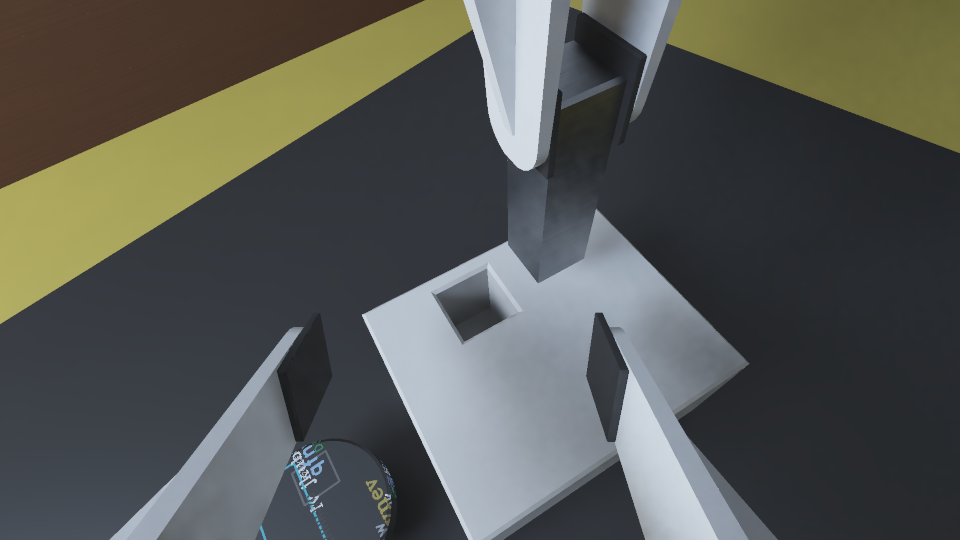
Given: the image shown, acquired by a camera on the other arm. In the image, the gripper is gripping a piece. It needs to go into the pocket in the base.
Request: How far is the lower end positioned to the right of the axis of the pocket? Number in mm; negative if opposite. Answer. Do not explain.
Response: +23
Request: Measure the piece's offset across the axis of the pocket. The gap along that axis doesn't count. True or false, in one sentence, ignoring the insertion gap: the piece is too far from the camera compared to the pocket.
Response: True, it is too far from the camera.
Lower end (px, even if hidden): (545,253)
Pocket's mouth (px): (476,301)
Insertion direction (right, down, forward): [0.06, 0.55, 0.83]
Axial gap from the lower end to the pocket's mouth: 24 mm
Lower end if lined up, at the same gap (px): (471,264)
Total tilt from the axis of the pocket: 0°
